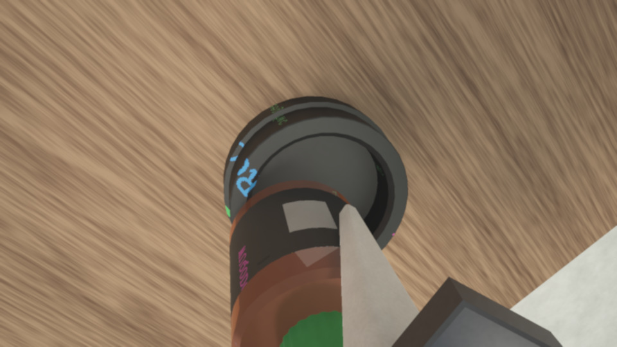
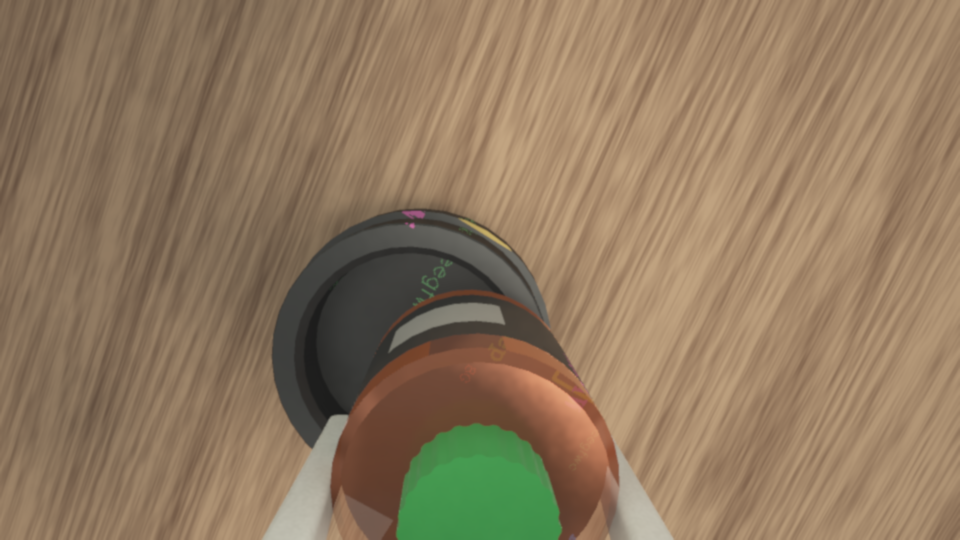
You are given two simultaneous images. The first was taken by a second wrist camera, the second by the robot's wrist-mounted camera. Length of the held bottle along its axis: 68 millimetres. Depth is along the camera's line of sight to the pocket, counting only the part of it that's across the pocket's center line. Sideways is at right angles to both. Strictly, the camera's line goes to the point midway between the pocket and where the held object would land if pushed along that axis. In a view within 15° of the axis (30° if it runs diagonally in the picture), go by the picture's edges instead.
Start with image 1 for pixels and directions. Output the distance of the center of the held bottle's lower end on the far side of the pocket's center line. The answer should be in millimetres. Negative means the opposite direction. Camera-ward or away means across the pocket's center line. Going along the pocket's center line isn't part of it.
6.5
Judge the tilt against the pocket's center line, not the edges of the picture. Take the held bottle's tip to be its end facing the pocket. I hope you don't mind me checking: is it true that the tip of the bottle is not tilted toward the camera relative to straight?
No
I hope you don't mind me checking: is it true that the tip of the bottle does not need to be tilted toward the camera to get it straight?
Yes
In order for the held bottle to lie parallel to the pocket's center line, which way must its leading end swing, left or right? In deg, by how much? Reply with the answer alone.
left, 2.1°
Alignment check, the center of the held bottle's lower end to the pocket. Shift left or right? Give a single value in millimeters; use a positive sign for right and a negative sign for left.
15.2
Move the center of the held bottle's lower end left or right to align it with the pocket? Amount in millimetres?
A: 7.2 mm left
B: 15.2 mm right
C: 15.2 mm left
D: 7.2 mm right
B
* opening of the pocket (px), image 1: (322, 206)
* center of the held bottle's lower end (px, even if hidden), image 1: (294, 235)
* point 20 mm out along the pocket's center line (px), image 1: (336, 231)
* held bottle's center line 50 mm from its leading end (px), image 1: (320, 329)
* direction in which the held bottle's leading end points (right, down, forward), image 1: [-0.18, -0.42, 0.89]
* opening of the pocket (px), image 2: (410, 362)
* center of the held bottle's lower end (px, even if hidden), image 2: (469, 384)
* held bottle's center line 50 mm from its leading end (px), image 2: (475, 476)
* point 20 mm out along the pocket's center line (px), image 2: (400, 388)
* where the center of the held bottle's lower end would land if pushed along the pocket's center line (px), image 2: (469, 383)
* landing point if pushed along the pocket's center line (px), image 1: (293, 233)
